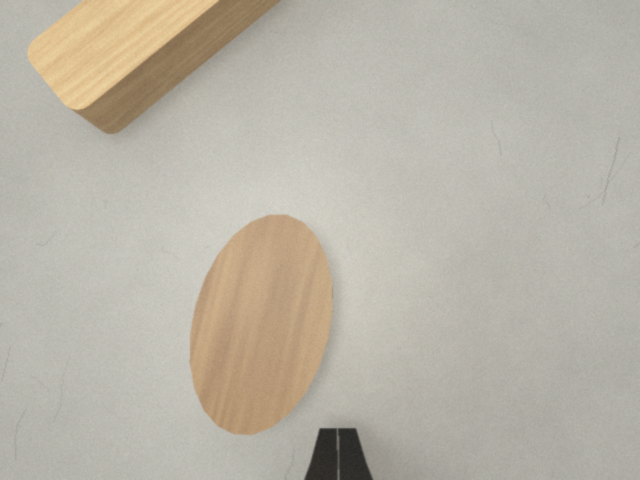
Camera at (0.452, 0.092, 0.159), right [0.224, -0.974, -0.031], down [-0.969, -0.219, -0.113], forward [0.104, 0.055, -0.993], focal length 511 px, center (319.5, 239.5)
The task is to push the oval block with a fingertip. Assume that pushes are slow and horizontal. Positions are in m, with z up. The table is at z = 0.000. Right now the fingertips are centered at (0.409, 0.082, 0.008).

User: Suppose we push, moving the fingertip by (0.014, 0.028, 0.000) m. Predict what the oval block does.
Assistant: It slides, and turns clockwise by about 25° (seen from above).
